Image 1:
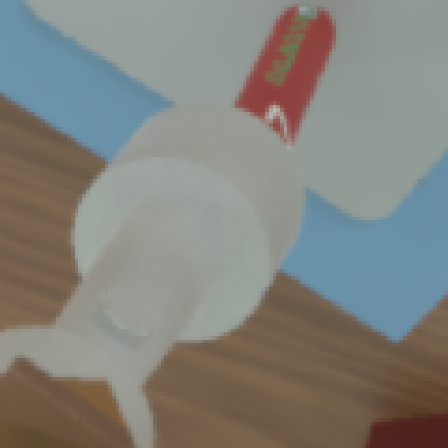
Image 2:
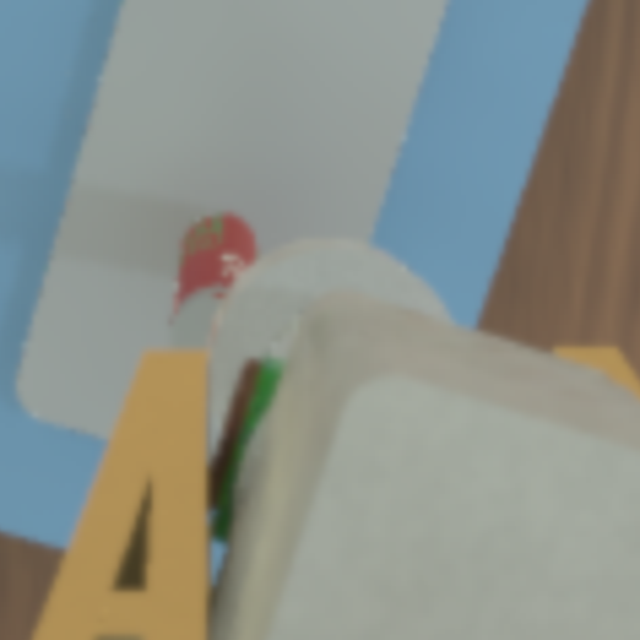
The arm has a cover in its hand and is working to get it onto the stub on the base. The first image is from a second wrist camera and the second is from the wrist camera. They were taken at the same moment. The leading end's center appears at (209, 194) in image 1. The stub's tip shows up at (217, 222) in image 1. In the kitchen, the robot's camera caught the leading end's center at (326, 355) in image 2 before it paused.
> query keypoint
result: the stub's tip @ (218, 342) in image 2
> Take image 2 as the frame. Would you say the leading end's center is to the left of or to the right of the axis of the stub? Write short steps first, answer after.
Leading end at (326, 355), stub at (218, 342)
Gap along the axis ≈ 10.5 mm
Pushed straight on, it lands at (319, 330)
Its miss has a component of 101.2 px to the right
Scale that way ≈ 10.69 px/mm
Offset = 101.2 / 10.69 = 9.5 mm
=> right
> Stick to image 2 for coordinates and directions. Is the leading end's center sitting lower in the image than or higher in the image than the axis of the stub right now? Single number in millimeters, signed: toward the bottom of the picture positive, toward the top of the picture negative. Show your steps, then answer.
Leading end at (326, 355), stub at (218, 342)
Gap along the axis ≈ 10.5 mm
Pushed straight on, it lands at (319, 330)
Its miss has a component of 10.8 px toward the top of the picture
Scale that way ≈ 10.46 px/mm
Offset = 10.8 / 10.46 = 1.0 mm
=> -1.0
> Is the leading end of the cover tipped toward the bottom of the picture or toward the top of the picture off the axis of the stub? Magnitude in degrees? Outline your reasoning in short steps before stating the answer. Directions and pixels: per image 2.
Leading end at (326, 355)
50 mm back along its center line: (379, 467)
If it were straight, that would be at (372, 536)
The difference has a component of 68.6 px toward the top of the picture
At about 15.69 px/mm, that's 68.6 / 15.69 = 4.4 mm
Its tail end leans asin(4.4 / 50) = 5° that way, so its leading end points toward the bottom of the picture
=> 5° down
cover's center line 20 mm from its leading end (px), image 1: (143, 288)
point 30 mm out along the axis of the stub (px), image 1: (150, 370)
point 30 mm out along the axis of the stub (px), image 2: (218, 425)
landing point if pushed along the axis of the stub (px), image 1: (231, 148)
